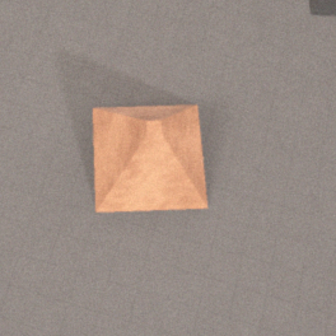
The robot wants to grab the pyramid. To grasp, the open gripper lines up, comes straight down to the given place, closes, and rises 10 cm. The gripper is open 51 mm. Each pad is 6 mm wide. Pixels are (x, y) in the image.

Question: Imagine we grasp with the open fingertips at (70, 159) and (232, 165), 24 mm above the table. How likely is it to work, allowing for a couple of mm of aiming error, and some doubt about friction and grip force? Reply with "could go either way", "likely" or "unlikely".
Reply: could go either way
